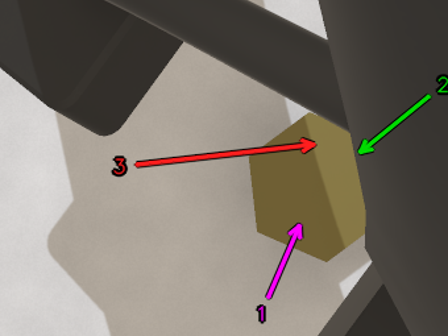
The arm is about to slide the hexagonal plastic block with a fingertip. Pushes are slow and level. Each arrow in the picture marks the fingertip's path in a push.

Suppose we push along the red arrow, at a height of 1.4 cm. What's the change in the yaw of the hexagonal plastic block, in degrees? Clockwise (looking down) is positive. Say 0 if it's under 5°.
41
